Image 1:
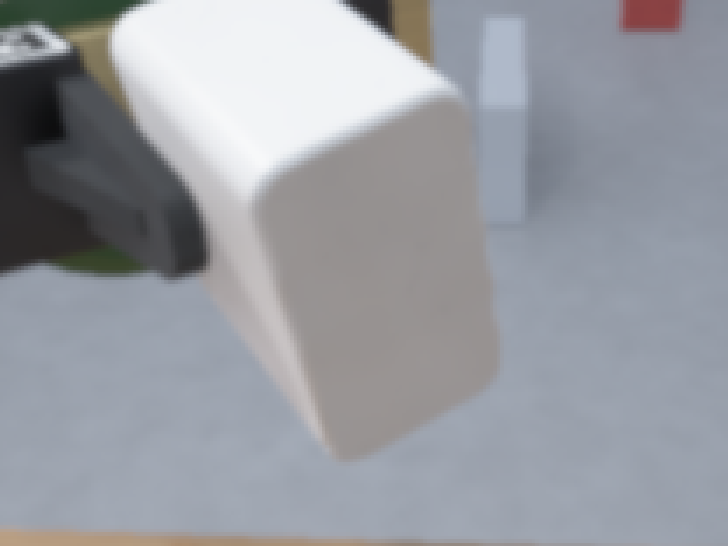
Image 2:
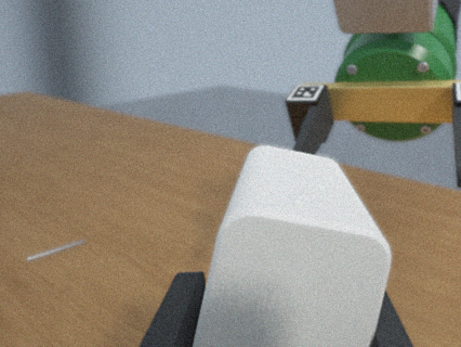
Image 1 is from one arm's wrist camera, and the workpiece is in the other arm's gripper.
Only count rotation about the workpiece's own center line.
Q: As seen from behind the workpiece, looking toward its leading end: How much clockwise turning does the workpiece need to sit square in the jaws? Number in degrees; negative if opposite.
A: -12
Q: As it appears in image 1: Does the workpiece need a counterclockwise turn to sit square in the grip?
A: No
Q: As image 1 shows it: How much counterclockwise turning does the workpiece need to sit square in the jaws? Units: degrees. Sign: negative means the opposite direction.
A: -12
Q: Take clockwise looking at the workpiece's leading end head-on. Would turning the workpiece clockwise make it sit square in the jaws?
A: Yes
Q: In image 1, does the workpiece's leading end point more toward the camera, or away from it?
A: Toward
